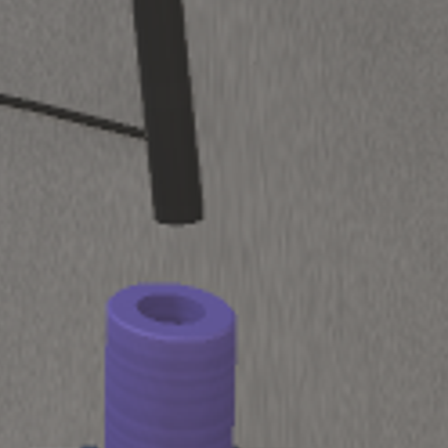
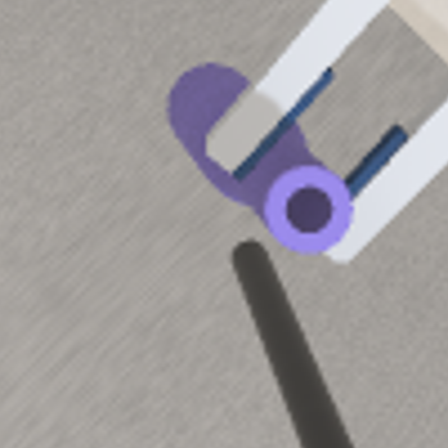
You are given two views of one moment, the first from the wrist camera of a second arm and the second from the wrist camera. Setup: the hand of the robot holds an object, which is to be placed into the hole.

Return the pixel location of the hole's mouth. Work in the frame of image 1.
(171, 308)
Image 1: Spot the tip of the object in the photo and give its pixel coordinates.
(179, 217)
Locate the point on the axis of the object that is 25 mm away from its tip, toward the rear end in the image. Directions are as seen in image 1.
(158, 17)
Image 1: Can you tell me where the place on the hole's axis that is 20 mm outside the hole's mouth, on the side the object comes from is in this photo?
(175, 142)
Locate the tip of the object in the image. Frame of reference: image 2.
(249, 258)
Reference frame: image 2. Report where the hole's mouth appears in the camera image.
(309, 209)
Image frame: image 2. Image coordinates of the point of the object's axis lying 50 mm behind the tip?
(304, 390)
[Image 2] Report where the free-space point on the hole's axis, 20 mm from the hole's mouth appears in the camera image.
(332, 234)
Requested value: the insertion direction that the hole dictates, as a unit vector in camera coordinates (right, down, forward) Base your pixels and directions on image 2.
[0.00, -0.02, 1.00]
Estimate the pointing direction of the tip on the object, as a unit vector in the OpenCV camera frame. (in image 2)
[-0.01, -0.16, 0.99]
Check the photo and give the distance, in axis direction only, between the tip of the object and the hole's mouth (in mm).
6.1 mm
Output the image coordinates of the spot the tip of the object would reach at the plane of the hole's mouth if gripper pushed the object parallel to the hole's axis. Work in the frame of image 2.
(244, 250)
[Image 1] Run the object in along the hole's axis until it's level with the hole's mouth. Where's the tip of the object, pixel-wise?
(178, 264)
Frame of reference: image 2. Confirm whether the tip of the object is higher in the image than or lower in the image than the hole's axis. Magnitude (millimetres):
Lower, 6.8 mm
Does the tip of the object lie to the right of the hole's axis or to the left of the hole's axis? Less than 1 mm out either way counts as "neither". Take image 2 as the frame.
Left
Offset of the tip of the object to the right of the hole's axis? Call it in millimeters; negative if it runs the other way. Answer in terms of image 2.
-10.7
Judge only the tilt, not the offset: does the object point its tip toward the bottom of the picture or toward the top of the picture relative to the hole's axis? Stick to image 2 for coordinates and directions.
Up
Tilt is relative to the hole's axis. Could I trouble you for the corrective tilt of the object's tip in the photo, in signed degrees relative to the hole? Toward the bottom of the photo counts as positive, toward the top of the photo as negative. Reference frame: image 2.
+8.4°
